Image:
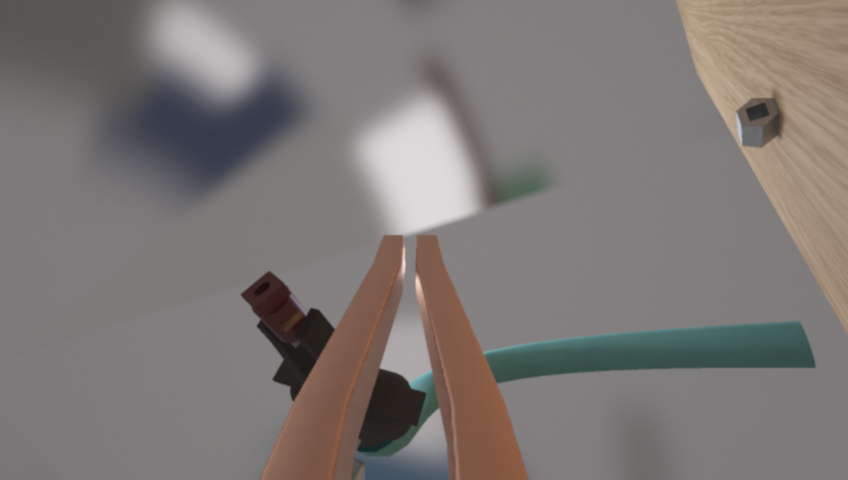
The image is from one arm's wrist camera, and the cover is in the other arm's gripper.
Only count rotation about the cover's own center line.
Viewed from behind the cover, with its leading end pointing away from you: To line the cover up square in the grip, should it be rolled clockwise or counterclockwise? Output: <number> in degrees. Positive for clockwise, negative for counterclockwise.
22
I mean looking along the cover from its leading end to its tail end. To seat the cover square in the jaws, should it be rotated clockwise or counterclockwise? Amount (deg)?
Counterclockwise, 22 deg
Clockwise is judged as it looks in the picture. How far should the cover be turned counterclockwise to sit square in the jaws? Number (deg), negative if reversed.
22
